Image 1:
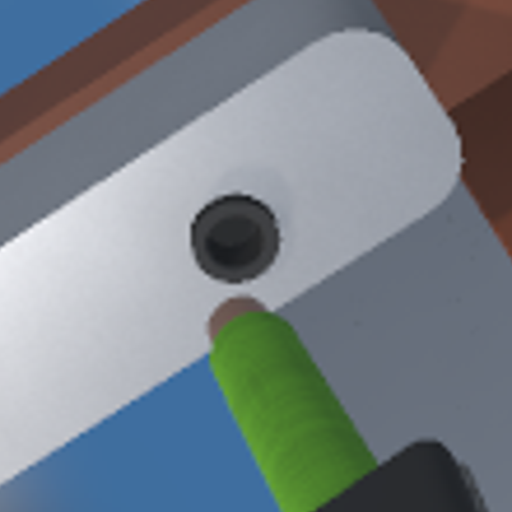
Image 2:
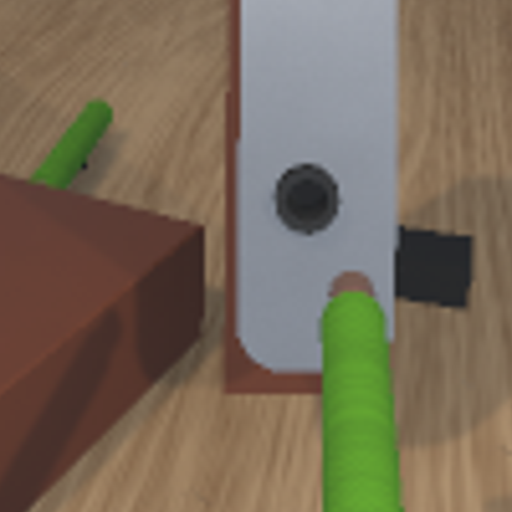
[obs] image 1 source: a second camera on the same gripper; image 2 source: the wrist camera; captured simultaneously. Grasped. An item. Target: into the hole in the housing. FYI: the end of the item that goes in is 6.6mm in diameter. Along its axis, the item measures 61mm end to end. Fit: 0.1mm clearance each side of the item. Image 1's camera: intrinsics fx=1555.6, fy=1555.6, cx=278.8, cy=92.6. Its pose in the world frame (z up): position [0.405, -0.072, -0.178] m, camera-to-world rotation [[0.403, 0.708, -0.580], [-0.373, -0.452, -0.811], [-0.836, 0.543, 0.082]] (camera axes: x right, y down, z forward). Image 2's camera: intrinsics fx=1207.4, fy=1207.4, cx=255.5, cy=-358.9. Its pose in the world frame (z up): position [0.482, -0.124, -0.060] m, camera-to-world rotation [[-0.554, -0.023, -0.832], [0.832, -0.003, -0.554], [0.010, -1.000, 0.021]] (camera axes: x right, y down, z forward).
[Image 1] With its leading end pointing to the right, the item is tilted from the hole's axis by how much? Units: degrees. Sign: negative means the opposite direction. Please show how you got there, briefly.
Leading end at [238, 324]
30 mm back along its center line: [325, 479]
If it were straight, that would be at [274, 494]
The difference has a component of 52.5 px to the right
At about 12.02 px/mm, that's 52.5 / 12.02 = 4.4 mm
Its back end leans asin(4.4 / 30) = 8° that way, so its leading end points to the left
Answer: -8
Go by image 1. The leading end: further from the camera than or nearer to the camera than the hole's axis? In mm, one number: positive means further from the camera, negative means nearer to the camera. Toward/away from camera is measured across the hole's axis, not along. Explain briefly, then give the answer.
Image 1: leading end at [238, 324], hole at [236, 243]
Image 2: leading end at [351, 291], hole at [307, 202]
Let g be the gap along the axis, d the offset away from image 1's camera, and s the offset to the right in image 1
s ≈ -1.7 mm
In image 1 it looks 8.0 mm out along the axis: 0.43 g + 0.9 d + 0.01 s = 8.0
In image 2 it looks 12.1 mm out along the axis: 0.4 g - 0.44 d + 0.8 s = 12.1
Solving: g = 28.5 mm, d = -4.7 mm
Answer: -4.7
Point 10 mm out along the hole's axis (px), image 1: [244, 280]
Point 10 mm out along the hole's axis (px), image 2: [310, 230]
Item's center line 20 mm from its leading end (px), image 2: [357, 393]
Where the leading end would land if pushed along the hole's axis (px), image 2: [337, 203]
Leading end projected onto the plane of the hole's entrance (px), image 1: [214, 211]
